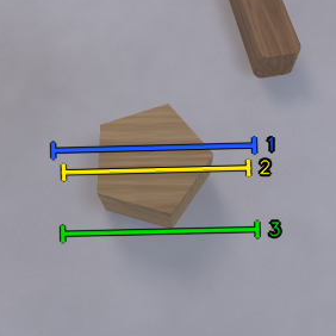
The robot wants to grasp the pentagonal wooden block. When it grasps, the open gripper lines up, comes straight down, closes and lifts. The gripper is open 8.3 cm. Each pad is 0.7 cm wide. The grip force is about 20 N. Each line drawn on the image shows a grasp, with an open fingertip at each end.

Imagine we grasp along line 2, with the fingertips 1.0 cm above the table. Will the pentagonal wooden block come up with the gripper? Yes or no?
Yes
